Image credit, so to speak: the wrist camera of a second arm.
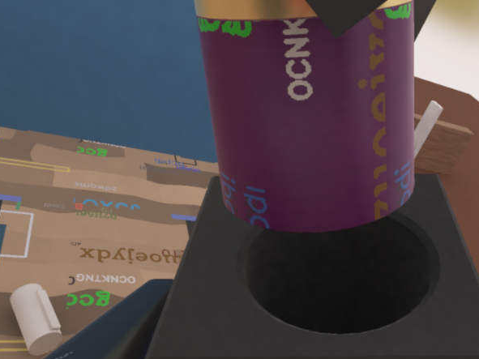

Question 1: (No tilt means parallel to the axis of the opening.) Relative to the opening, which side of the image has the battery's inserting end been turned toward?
Right

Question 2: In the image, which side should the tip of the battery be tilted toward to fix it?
Left

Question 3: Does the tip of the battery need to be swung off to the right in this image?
No.

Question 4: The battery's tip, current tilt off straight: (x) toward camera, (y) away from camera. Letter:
x

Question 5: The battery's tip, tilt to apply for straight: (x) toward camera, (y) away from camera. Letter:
y

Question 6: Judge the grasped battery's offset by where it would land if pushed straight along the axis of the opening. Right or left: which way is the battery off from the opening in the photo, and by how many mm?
Left, 3 mm

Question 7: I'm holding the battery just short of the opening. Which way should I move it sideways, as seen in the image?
Right.

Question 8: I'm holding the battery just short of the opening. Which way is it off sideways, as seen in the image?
Left.
